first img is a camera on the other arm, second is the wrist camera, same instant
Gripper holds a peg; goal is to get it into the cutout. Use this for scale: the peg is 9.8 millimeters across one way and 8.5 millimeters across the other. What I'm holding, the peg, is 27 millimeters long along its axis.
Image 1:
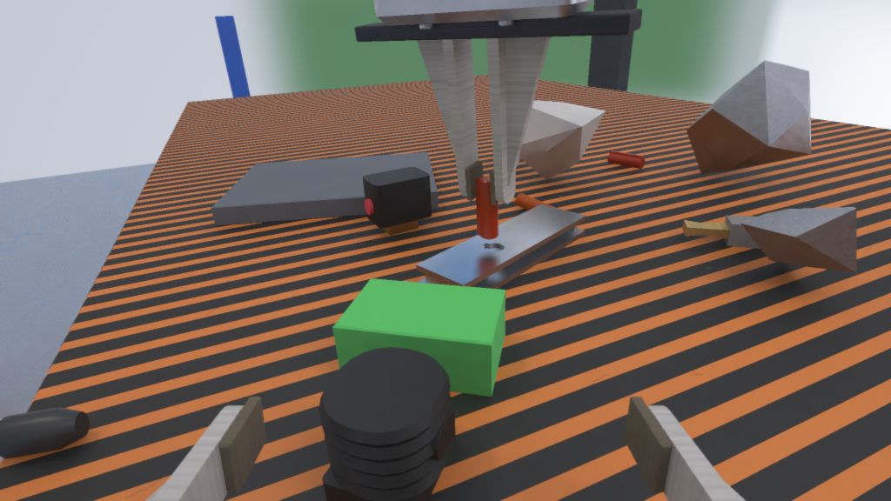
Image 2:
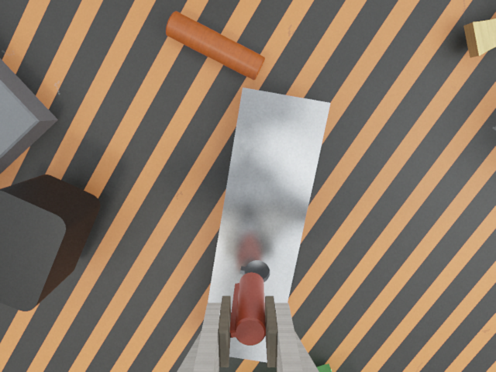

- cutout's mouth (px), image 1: (494, 247)
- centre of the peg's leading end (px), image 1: (489, 236)
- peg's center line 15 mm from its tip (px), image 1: (488, 205)
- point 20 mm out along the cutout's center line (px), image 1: (494, 207)
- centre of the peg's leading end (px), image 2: (251, 283)
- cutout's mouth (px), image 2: (257, 272)
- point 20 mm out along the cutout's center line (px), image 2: (258, 302)
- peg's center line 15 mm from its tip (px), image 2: (250, 307)
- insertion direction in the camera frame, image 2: [0.00, -0.22, 0.98]
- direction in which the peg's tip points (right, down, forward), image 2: [0.03, -0.21, 0.98]
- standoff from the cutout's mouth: 5.7 mm
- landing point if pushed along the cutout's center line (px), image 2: (251, 275)
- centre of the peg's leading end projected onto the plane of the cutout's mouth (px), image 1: (489, 247)

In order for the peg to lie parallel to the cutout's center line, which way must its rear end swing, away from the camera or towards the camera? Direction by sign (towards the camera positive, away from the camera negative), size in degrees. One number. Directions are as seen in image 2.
-0.4

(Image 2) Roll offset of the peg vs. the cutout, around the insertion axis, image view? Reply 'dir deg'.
ccw 19.4

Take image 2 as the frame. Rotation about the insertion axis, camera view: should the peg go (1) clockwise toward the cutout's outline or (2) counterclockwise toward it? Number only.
1
